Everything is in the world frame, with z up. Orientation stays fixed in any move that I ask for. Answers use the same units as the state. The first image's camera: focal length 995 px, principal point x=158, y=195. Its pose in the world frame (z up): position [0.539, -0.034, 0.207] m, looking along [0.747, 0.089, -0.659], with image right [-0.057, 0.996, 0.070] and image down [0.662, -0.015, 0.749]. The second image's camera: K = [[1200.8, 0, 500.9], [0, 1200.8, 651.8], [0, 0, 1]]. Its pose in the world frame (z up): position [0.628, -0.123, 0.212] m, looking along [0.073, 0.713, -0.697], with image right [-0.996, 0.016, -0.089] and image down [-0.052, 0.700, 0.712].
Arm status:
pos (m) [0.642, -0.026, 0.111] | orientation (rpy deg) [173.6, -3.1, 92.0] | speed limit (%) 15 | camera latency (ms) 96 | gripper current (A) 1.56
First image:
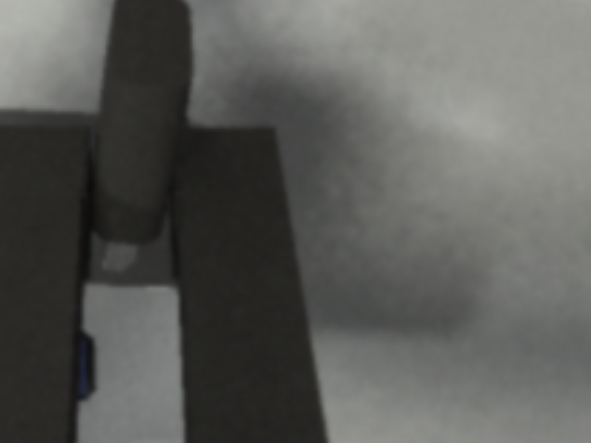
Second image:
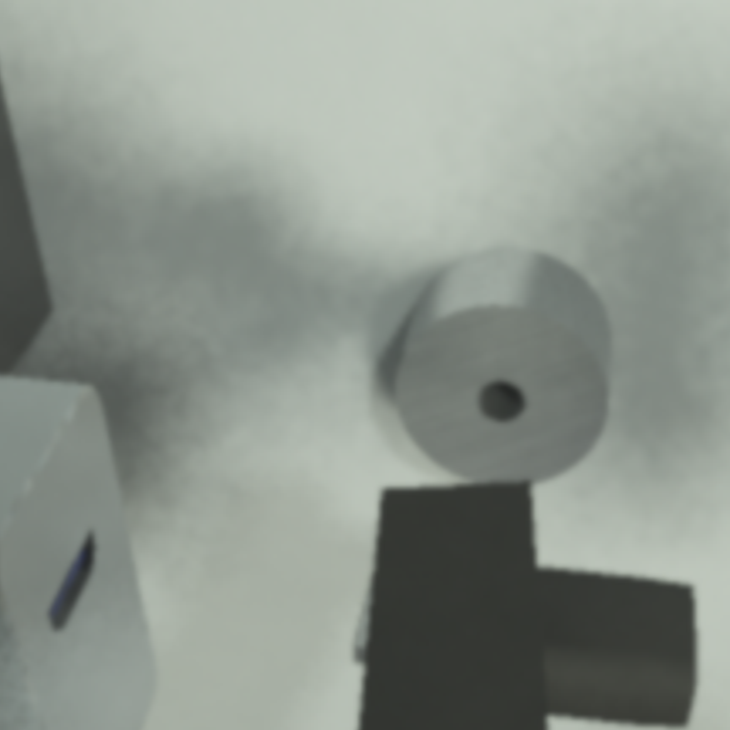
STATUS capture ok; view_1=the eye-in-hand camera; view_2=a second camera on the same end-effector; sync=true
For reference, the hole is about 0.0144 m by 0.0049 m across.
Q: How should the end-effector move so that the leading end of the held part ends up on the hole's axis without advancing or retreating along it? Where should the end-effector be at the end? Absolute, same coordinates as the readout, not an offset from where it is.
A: [0.642, -0.029, 0.113]
